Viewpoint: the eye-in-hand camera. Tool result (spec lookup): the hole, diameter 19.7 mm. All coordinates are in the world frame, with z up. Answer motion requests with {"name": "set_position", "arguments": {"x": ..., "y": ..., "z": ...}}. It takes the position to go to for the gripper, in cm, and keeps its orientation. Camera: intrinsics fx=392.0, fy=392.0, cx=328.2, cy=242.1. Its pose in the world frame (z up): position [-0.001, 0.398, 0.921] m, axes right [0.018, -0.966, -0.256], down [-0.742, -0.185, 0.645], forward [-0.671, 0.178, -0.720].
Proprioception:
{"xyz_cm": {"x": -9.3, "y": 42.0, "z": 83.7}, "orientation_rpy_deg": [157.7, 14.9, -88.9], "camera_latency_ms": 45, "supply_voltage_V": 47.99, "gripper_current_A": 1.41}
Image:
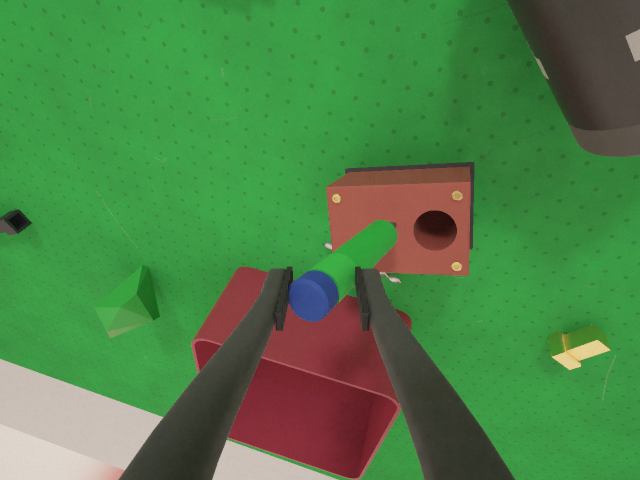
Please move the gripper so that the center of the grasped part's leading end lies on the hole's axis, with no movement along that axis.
{"name": "set_position", "arguments": {"x": -9.3, "y": 40.2, "z": 83.9}}
